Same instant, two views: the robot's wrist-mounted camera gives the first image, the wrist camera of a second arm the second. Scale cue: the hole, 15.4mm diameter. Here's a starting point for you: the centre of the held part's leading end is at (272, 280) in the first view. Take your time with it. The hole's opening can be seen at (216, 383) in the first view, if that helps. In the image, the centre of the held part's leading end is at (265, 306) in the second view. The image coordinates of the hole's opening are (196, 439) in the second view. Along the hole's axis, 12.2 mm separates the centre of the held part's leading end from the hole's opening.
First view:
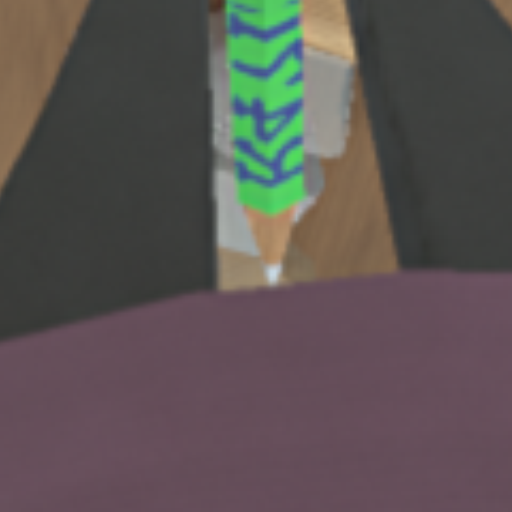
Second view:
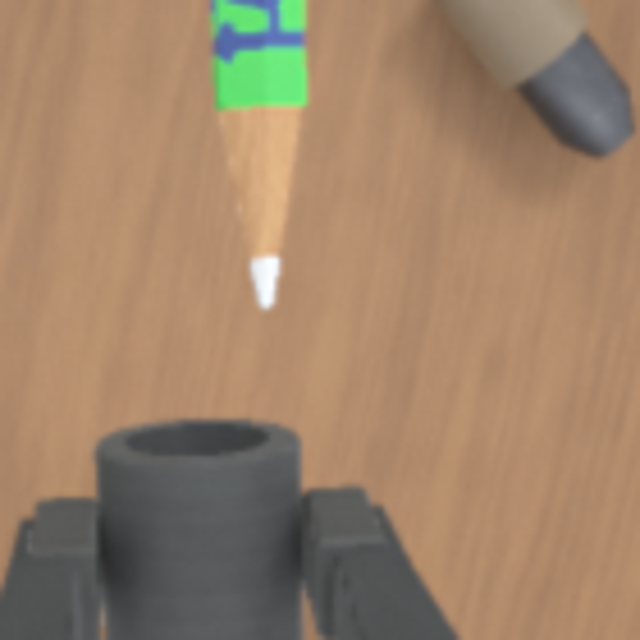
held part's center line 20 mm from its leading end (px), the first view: (269, 187)
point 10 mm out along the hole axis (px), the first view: (212, 345)
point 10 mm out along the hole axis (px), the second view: (193, 344)
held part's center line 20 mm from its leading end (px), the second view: (259, 114)
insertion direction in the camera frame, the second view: [0.06, 0.96, 0.26]
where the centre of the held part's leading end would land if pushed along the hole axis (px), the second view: (268, 417)
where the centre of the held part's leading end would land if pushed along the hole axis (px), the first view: (274, 327)
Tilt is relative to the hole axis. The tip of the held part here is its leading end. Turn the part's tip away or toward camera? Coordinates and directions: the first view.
away
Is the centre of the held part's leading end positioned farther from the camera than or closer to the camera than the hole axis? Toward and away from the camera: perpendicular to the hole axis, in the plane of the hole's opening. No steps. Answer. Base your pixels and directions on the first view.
farther
